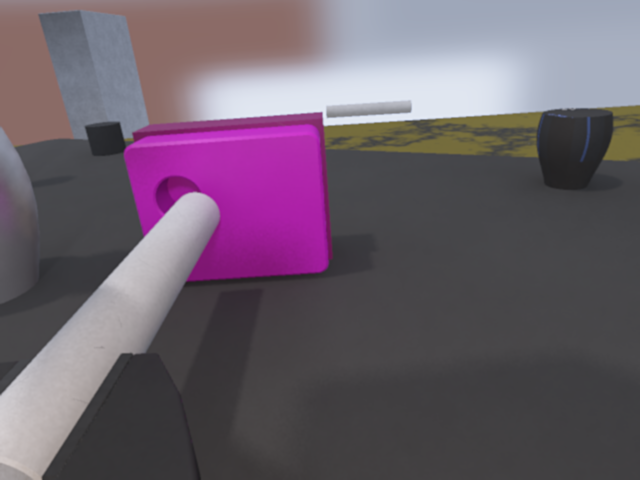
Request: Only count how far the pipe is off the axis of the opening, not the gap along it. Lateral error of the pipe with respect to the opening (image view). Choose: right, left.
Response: Right

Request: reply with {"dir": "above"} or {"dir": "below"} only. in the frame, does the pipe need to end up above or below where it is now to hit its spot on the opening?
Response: {"dir": "above"}

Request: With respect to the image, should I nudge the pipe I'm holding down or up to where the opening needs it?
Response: up
